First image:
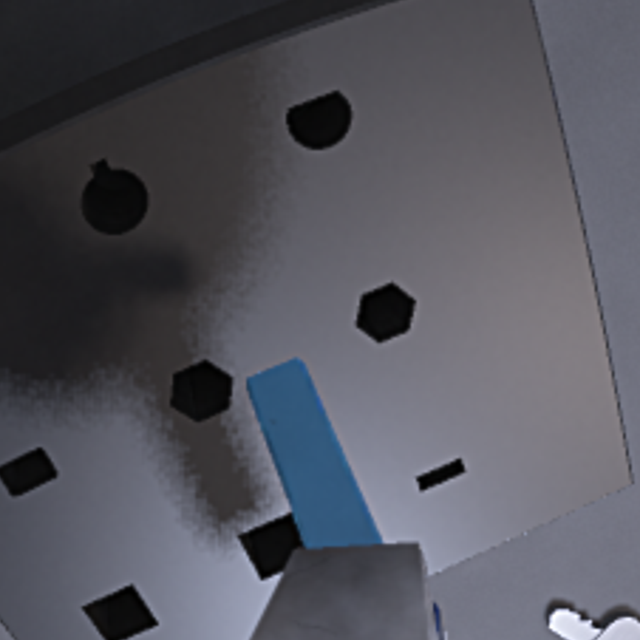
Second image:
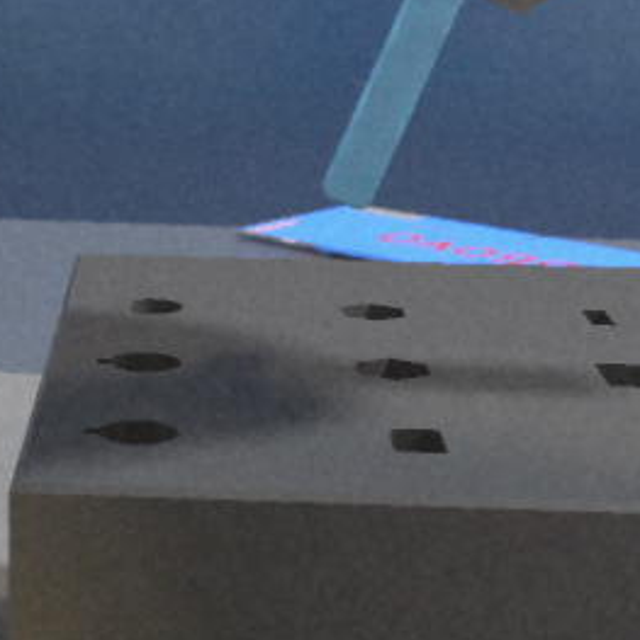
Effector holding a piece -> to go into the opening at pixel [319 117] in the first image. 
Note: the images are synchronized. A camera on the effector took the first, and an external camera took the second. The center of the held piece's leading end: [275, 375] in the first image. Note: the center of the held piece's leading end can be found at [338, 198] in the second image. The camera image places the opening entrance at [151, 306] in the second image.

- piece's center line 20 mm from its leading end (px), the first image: [331, 514]
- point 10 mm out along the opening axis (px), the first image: [337, 130]
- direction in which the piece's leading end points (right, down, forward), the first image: [-0.39, -0.76, 0.52]
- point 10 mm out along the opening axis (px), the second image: [152, 229]
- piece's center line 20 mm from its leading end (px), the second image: [409, 39]
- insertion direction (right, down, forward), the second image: [-0.01, 0.96, 0.27]
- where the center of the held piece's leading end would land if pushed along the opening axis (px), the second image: [330, 344]
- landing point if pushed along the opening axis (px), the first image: [253, 320]
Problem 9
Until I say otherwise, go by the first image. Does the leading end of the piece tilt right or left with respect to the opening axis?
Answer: left
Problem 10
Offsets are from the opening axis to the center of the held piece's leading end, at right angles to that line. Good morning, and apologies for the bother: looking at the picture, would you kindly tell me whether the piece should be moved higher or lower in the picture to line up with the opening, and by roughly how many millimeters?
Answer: Higher, by 25 mm
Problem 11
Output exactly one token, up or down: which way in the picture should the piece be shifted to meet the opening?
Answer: up
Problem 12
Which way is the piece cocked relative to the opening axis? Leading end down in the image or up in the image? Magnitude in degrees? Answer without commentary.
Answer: up, 20°
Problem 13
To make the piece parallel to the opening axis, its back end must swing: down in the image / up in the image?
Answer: up
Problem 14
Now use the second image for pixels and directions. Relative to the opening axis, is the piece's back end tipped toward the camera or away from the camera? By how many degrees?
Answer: 0°
